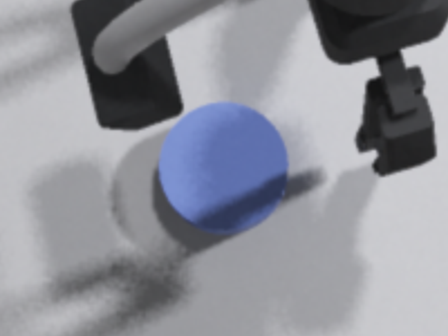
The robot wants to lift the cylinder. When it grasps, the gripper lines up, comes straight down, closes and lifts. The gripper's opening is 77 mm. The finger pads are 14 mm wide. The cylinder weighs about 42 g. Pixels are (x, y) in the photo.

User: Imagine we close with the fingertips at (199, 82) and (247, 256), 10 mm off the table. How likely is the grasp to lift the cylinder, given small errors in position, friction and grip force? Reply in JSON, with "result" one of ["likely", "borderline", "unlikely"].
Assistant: {"result": "likely"}
